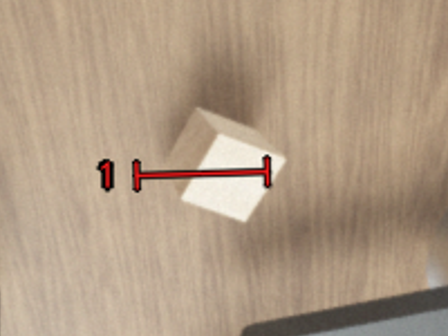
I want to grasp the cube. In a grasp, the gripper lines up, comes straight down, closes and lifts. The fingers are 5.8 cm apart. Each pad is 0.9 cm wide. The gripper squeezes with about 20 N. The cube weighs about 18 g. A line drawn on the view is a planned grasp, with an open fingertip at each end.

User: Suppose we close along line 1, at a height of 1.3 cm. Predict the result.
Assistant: It's held firmly, and lifts cleanly.
